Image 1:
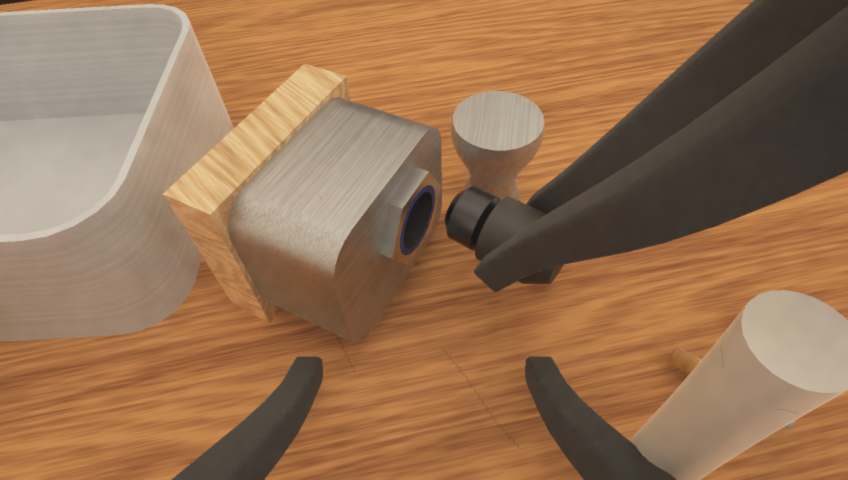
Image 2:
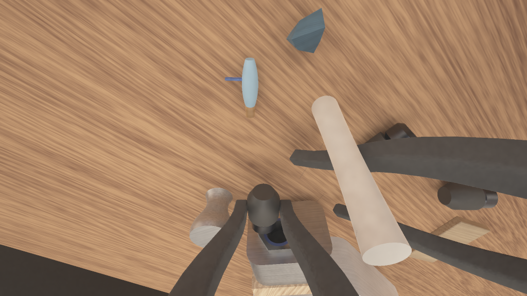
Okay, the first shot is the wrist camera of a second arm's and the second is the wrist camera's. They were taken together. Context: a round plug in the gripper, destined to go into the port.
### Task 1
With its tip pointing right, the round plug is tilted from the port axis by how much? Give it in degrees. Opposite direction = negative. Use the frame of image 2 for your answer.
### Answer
-8

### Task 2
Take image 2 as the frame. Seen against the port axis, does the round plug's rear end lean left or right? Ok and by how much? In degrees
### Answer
Right, 8°

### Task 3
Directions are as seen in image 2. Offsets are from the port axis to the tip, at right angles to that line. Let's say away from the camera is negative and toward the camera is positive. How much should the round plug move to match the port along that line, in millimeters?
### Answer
+3.1 mm
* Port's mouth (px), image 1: [418, 220]
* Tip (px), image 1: [455, 208]
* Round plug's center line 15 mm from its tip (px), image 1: [496, 229]
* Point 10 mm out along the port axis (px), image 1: [447, 231]
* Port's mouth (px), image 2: [278, 231]
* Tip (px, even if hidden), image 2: [263, 224]
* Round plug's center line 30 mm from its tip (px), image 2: [263, 198]
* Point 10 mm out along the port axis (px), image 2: [277, 223]
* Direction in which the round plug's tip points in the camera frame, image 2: [0.00, 0.78, 0.62]
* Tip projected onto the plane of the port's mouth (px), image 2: [264, 230]
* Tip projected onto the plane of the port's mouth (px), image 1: [433, 200]

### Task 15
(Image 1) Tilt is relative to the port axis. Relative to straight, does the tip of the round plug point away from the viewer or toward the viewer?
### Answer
away

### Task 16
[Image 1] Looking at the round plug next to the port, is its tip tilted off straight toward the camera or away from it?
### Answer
Its tip is tilted off away from the camera.
